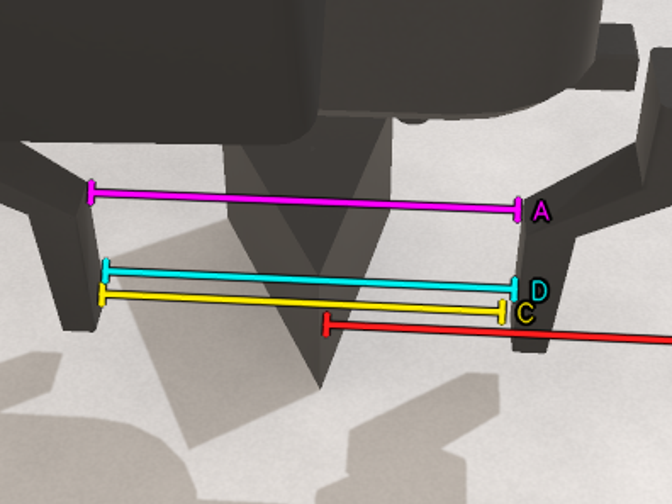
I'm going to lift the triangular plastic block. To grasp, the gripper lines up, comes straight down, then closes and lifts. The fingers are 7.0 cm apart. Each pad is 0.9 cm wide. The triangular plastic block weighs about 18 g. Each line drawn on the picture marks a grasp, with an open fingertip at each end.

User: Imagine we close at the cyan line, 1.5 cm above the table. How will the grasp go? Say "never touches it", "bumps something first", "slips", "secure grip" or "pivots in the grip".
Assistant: secure grip
